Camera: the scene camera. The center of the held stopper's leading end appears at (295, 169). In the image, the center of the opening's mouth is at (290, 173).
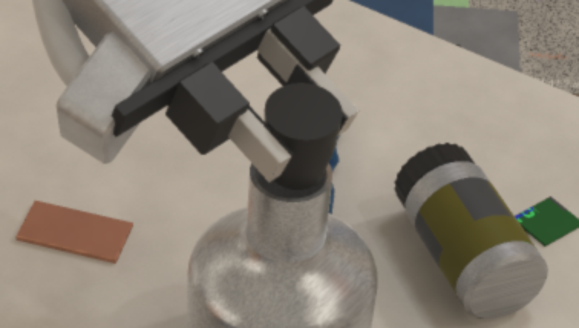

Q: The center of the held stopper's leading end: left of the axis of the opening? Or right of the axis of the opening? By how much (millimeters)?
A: 2 mm right
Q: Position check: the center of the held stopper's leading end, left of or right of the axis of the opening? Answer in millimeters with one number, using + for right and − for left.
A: 2
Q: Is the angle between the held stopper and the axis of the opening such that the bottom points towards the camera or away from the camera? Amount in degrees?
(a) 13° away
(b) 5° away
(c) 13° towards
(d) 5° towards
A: b
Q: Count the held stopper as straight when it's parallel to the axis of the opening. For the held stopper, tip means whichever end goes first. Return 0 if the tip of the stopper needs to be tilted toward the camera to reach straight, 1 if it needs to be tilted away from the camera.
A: 0
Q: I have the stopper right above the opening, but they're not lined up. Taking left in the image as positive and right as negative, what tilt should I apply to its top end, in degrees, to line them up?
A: 2°
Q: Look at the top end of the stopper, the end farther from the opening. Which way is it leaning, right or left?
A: Right
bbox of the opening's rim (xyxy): [254, 148, 327, 198]
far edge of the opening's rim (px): (293, 148)
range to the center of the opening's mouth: 64.6 cm
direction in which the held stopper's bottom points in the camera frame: [0.01, 0.64, 0.77]
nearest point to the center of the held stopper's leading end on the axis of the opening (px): (291, 169)
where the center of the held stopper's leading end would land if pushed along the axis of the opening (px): (295, 172)
